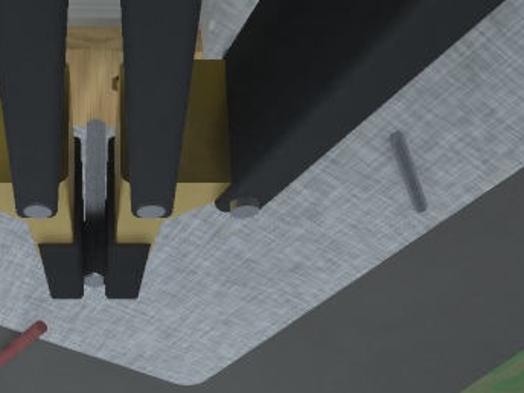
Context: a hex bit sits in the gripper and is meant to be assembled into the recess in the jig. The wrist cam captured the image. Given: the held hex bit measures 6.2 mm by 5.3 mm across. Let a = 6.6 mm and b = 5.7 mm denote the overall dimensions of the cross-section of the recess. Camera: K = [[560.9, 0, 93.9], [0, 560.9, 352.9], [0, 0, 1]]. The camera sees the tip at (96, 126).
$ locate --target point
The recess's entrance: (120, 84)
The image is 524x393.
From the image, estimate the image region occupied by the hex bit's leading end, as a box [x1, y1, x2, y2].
[86, 117, 105, 134]
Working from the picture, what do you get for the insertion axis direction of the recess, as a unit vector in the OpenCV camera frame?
[0.03, -0.84, 0.55]
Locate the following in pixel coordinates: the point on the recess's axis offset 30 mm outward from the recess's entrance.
(119, 143)
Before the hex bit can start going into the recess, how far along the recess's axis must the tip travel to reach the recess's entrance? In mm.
27.8 mm
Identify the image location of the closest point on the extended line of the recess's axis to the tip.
(119, 138)
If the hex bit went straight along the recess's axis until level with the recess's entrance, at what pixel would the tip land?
(99, 71)
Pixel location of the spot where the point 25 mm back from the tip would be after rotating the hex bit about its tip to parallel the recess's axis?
(93, 185)
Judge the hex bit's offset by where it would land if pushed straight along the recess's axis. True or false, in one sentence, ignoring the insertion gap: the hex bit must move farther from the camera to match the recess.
True, it must move farther from the camera.
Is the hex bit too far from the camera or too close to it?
Too close to the camera, by 3.8 mm.
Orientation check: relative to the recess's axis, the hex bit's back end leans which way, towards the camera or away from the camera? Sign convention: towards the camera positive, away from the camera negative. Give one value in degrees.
-3.7
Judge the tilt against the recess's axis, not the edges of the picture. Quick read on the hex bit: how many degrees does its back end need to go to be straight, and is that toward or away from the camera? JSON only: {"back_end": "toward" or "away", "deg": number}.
{"back_end": "toward", "deg": 3.7}
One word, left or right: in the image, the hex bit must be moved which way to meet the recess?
right
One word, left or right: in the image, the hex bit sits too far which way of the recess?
left
